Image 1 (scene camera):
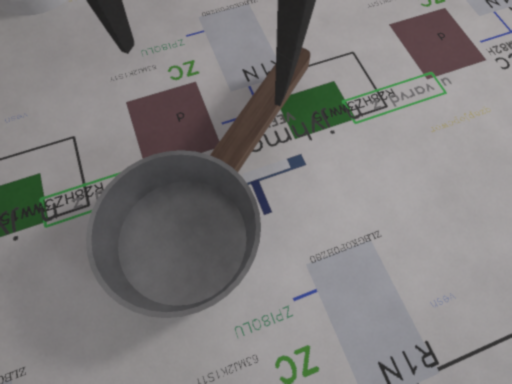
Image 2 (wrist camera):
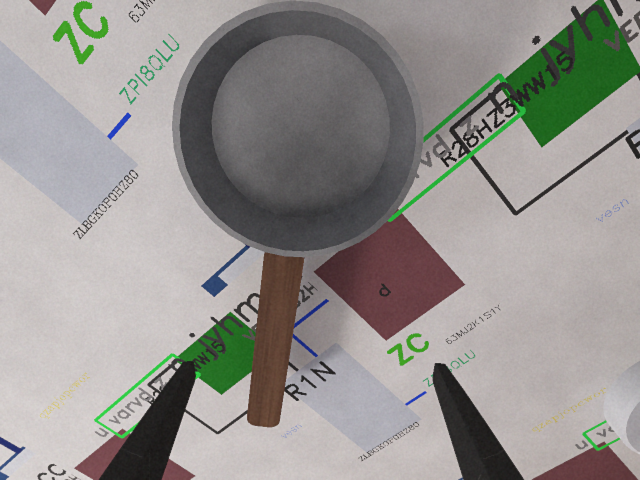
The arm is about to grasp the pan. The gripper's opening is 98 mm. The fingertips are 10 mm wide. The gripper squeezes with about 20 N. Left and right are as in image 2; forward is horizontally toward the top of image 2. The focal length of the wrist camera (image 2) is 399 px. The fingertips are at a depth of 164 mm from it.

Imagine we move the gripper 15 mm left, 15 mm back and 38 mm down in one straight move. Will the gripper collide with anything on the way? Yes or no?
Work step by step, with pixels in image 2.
Path of the gripper's tip: [314, 370] to [285, 342]
Height above the table: 98 mm to 61 mm
Nothing is in the way.
Answer: No

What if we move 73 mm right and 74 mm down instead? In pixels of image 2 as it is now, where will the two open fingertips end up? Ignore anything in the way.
[356, 280] and [524, 281]

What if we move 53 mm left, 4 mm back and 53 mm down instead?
[123, 306] and [307, 307]

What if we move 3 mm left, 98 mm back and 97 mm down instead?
[245, 381] and [378, 382]

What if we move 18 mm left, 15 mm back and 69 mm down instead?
[201, 308] and [369, 309]
